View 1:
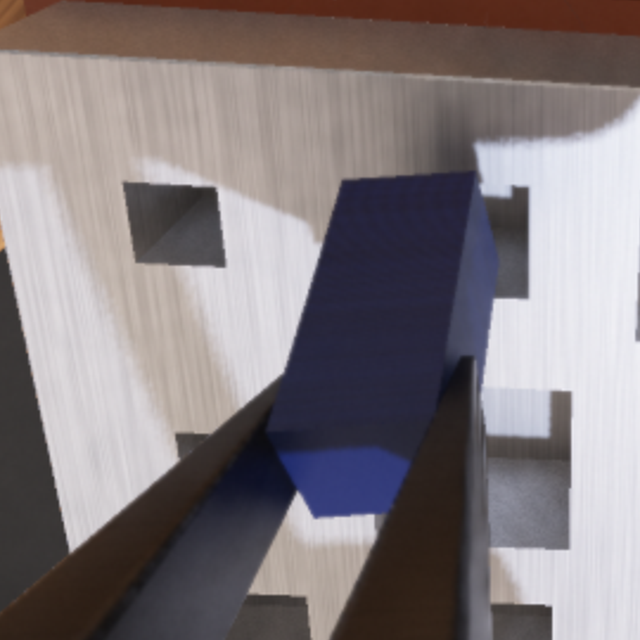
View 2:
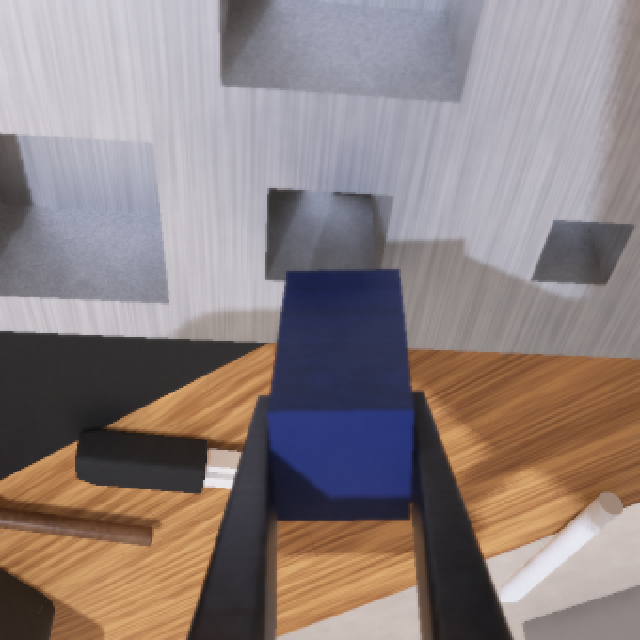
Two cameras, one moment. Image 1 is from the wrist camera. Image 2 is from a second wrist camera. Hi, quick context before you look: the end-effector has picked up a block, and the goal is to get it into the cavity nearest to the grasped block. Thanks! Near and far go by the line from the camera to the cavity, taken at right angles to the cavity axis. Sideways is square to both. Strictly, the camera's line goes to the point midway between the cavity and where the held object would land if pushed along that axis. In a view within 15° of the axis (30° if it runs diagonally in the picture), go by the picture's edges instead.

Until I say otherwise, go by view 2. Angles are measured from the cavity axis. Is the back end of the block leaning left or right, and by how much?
Left, 2°
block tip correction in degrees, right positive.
-2
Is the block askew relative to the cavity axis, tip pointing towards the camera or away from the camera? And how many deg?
away, 19°
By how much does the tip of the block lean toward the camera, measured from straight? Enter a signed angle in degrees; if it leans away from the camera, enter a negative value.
-19°
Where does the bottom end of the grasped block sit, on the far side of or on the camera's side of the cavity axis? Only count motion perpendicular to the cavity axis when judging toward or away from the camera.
far side
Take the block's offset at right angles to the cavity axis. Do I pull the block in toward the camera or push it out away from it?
Pull it in toward the camera, 9.5 mm.
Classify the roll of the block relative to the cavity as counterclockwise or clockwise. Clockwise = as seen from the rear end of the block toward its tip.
counterclockwise
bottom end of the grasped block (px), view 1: [423, 221]
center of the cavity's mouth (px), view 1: [464, 240]
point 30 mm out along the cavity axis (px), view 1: [421, 337]
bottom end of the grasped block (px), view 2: [344, 320]
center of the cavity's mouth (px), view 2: [326, 240]
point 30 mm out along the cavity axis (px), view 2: [329, 366]
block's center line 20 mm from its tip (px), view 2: [343, 378]
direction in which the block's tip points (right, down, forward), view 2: [0.01, -0.60, 0.80]
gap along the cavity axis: 11.2 mm
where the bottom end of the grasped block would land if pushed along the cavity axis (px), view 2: [342, 277]
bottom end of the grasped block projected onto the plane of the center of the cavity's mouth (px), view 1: [440, 191]
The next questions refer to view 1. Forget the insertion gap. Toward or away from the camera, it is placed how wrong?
Too much toward the camera
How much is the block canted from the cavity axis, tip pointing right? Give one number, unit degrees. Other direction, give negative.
-11
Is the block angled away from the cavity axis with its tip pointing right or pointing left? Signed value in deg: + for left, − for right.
+11
